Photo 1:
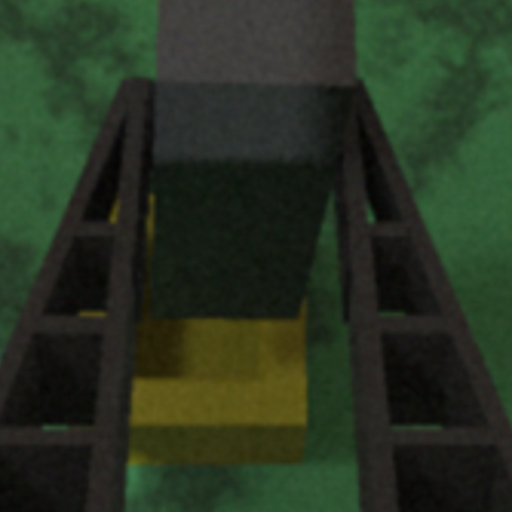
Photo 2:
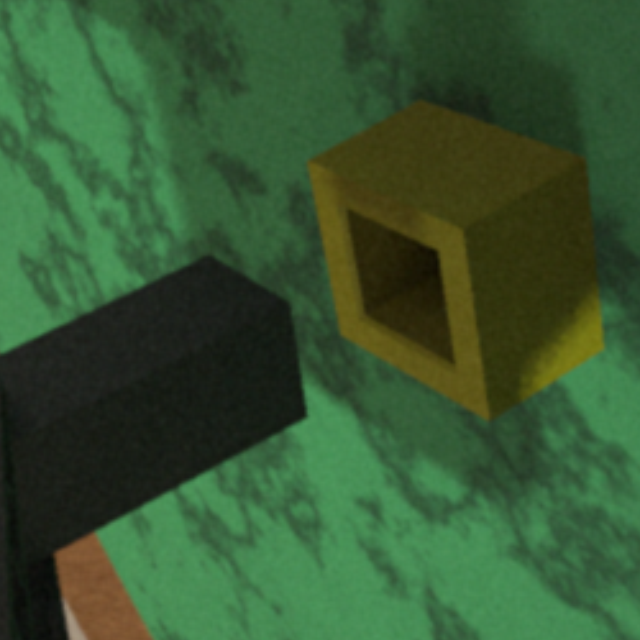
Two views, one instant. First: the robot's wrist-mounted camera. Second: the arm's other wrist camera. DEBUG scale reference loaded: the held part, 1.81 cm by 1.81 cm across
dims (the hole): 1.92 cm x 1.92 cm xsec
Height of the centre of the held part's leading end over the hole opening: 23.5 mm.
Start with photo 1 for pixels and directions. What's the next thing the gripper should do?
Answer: Swing the held part's back end 3° left, pivoting on its tip. Shift the held part 5.0 mm left. Then push it straight in.
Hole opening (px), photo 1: (188, 305)
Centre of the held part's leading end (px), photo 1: (224, 247)
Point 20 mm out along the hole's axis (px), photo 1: (184, 256)
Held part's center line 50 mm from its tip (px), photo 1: (246, 74)
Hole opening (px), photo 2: (395, 287)
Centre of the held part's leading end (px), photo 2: (257, 334)
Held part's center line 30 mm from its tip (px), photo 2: (69, 429)
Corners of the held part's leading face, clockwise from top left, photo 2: (209, 254), (290, 302), (308, 417), (228, 362)
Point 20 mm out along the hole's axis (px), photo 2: (284, 352)
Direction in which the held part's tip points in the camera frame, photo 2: [0.87, -0.38, 0.32]
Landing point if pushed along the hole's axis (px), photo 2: (391, 257)
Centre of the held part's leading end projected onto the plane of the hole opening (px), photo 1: (225, 306)

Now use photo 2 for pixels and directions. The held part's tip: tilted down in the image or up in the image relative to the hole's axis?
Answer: Down

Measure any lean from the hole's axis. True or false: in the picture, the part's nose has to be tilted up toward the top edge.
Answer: True

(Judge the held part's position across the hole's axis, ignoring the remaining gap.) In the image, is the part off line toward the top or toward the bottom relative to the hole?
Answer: Toward the top

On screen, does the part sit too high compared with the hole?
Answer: Yes
